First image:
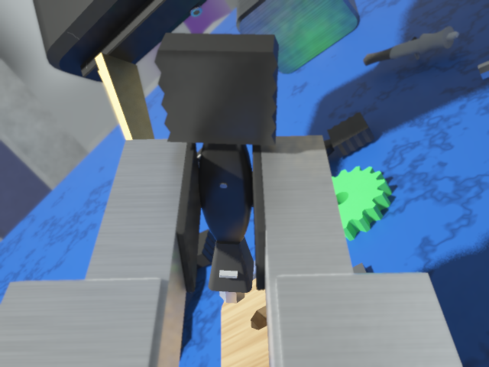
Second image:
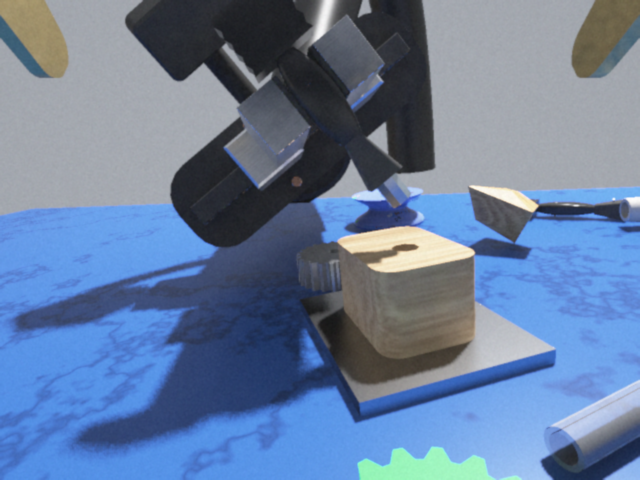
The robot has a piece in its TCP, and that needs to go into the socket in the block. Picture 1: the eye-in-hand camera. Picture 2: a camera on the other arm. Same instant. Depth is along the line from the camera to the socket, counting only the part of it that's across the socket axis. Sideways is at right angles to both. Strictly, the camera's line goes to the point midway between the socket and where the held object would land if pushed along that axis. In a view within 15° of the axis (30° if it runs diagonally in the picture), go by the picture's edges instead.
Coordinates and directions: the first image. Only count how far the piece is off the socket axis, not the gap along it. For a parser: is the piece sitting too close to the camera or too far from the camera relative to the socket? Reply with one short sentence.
It is too close to the camera.
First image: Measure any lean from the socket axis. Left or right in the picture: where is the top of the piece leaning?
Right
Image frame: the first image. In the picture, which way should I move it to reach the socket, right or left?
right
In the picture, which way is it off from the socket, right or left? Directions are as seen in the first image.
left
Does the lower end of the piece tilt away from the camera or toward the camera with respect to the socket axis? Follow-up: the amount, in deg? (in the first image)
away, 27°
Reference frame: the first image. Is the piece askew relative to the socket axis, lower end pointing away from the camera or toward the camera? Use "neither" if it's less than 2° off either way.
away
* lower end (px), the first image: [232, 293]
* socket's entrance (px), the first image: [262, 317]
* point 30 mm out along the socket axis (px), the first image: [203, 252]
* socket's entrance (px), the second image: [405, 247]
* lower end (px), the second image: [402, 200]
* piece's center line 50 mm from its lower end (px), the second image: [298, 72]
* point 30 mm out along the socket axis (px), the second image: [399, 151]
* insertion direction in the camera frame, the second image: [0.11, 0.96, 0.26]
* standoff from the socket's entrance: 14.7 mm
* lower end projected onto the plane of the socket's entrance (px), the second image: [404, 245]
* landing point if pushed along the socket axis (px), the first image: [260, 323]
